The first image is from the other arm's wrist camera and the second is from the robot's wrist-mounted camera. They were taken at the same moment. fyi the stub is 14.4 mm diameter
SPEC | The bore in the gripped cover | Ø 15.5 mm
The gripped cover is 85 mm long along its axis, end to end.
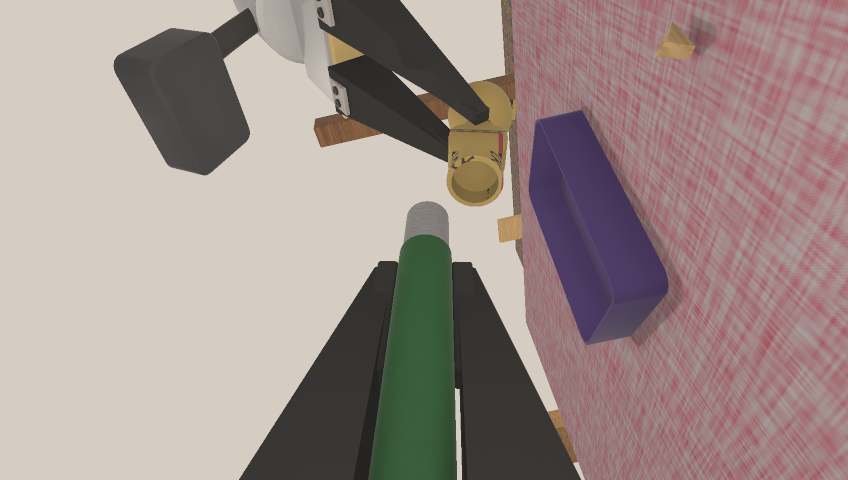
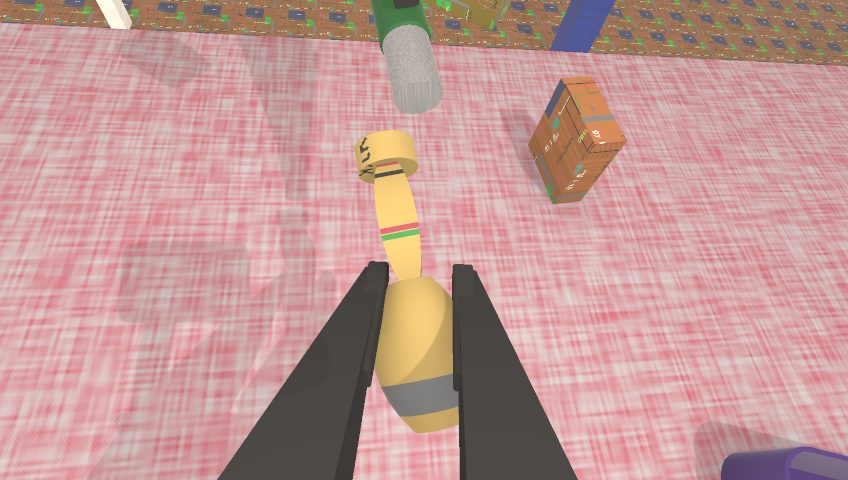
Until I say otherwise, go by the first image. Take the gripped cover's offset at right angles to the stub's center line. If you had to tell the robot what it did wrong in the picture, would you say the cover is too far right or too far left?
I'd say it's too far right.

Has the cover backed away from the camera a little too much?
No

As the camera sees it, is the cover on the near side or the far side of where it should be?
the near side

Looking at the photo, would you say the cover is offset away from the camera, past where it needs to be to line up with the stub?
No

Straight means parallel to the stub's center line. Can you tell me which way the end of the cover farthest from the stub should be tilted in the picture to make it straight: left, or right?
Left
